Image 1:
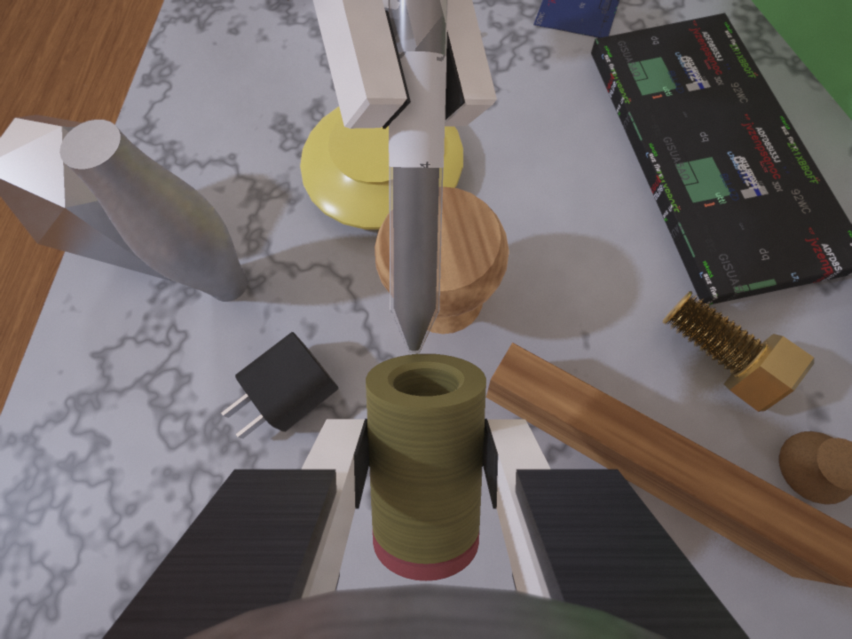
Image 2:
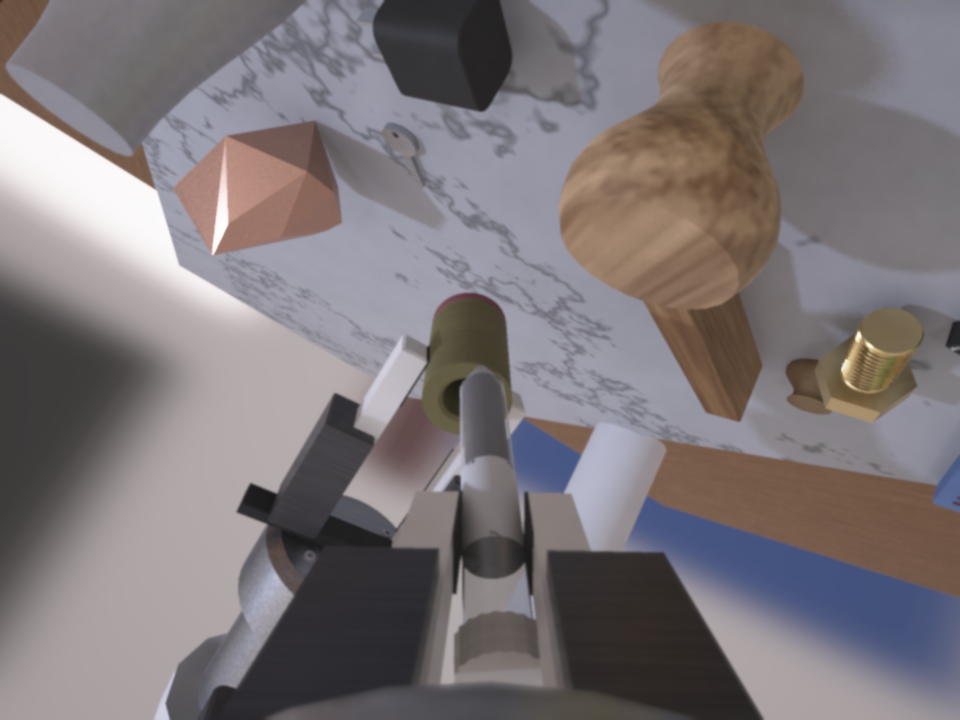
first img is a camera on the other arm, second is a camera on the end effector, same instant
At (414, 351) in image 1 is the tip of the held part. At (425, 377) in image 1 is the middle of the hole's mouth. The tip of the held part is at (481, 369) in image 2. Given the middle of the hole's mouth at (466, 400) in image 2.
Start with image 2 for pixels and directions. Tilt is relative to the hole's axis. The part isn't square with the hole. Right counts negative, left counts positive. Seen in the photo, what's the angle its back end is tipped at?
-2°
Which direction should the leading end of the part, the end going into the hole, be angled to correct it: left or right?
right
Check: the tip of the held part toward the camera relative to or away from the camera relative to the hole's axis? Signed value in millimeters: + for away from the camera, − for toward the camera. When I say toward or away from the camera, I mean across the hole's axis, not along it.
-15
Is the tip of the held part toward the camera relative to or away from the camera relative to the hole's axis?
Toward
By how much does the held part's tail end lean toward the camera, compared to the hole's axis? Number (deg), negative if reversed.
1
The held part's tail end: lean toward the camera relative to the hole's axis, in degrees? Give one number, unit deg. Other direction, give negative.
1
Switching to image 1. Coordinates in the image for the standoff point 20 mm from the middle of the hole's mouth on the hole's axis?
(425, 308)
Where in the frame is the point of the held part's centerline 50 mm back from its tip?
(416, 179)
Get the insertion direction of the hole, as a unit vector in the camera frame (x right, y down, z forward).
[0.00, 0.94, 0.34]
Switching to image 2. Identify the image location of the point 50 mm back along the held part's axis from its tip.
(487, 468)
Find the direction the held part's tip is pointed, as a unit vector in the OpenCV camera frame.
[-0.03, -0.52, 0.85]
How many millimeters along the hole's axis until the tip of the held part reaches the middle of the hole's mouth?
1 mm
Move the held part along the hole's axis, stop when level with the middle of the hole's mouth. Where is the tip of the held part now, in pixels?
(481, 367)
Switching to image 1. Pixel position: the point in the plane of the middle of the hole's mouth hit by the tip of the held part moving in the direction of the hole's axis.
(414, 355)
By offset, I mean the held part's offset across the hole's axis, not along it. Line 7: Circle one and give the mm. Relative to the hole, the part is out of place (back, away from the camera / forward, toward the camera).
Back, away from the camera, 15 mm
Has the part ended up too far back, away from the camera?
Yes
